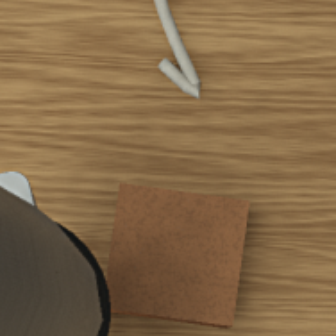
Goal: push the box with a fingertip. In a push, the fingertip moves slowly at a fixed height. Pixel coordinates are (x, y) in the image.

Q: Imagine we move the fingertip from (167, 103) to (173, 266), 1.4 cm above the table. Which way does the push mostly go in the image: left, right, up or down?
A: down

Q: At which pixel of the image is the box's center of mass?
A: (173, 257)

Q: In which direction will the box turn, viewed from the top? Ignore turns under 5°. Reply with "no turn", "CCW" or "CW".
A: no turn
